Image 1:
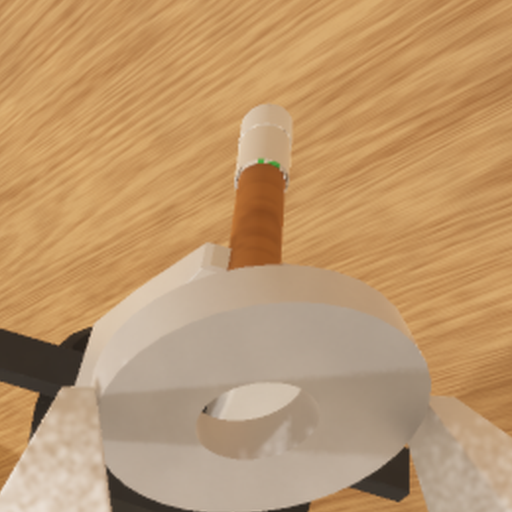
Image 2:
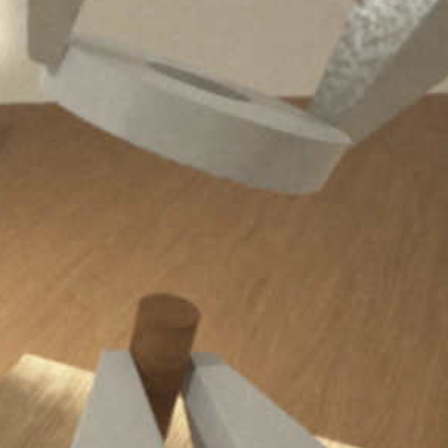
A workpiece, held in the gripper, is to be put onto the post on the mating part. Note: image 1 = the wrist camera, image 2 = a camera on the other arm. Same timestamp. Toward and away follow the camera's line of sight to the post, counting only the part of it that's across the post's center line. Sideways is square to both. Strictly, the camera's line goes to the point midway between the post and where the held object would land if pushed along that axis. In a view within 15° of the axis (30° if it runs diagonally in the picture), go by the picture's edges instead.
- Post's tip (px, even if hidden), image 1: x=248, y=312
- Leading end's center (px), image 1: x=245, y=383
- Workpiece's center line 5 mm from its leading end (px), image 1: x=253, y=410
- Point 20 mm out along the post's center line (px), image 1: x=241, y=392
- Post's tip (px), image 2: x=169, y=309
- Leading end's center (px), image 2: x=174, y=127
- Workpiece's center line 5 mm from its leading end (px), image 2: x=189, y=96
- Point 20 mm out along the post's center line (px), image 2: x=196, y=199
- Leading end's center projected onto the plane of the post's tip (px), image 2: x=143, y=278
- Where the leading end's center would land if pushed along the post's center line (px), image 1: x=256, y=269
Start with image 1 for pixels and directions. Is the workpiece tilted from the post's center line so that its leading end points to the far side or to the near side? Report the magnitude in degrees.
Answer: 3° to the near side
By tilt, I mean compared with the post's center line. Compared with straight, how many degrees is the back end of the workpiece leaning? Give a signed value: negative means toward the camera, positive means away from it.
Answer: +3°
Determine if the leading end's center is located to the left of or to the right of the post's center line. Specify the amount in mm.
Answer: 0.6 mm right
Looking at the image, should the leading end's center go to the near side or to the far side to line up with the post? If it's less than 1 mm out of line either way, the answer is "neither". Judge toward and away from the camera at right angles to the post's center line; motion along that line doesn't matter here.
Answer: Far side
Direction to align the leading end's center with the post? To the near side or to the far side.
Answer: Far side
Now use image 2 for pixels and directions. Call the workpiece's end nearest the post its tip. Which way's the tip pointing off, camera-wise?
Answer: Toward the camera.
